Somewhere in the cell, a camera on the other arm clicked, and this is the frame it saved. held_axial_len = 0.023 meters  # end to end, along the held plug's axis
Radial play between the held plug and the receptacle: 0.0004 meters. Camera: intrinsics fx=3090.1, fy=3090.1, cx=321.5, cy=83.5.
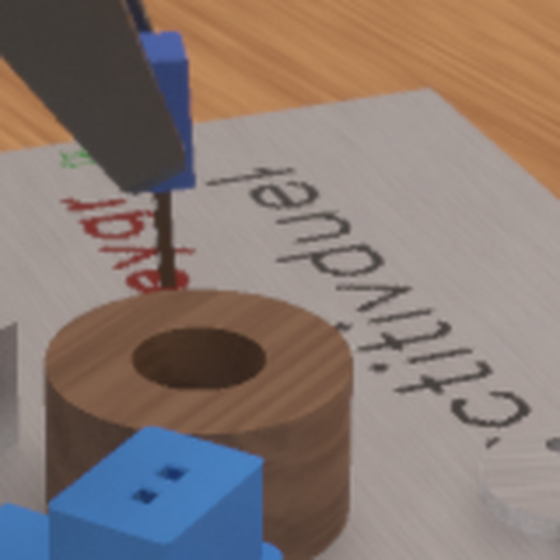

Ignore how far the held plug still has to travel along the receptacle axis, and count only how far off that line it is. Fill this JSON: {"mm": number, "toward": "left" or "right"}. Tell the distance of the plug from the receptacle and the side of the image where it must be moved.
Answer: {"mm": 1, "toward": "left"}

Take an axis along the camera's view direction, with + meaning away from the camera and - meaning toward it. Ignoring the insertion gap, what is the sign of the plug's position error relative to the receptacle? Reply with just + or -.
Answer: -

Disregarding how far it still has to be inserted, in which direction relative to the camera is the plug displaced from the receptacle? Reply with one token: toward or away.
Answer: toward

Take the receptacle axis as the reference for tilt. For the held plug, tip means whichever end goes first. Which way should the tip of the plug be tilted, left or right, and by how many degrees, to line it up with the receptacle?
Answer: Left, 3 degrees

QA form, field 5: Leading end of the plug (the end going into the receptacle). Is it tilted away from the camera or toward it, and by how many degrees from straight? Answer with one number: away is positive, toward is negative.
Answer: -9°
